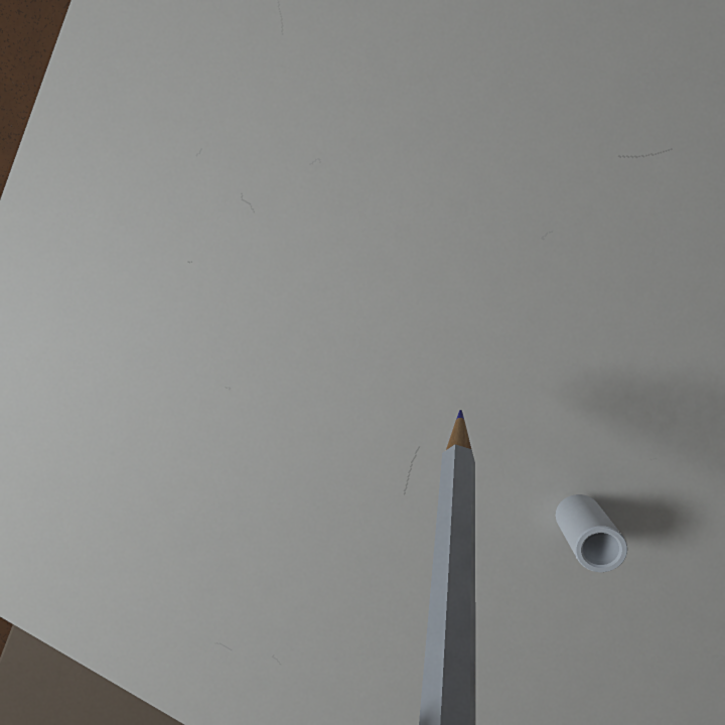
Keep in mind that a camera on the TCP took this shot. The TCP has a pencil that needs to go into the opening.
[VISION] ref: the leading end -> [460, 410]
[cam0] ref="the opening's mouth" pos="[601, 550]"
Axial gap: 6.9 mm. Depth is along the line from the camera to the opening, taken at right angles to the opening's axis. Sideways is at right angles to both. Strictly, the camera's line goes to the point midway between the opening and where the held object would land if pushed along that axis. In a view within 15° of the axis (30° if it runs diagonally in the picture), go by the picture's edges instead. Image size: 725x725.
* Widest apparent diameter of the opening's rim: 37 px
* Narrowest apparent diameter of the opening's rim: 32 px
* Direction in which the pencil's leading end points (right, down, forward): [0.19, -0.49, 0.85]
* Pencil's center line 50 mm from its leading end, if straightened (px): [479, 474]
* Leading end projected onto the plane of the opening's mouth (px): [459, 405]

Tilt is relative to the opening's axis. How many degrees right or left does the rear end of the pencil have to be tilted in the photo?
14° right.

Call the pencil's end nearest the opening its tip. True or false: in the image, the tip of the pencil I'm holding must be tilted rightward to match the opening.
False

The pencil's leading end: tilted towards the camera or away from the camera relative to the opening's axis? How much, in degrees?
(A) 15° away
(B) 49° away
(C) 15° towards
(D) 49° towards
C

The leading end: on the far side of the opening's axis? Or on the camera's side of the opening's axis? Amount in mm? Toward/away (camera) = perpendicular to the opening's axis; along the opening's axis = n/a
Camera's side, 65.4 mm

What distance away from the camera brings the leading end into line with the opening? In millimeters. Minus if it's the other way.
+65.4

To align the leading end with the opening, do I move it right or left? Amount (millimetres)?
Right, 17.8 mm

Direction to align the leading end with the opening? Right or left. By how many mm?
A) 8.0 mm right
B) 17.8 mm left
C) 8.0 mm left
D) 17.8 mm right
D
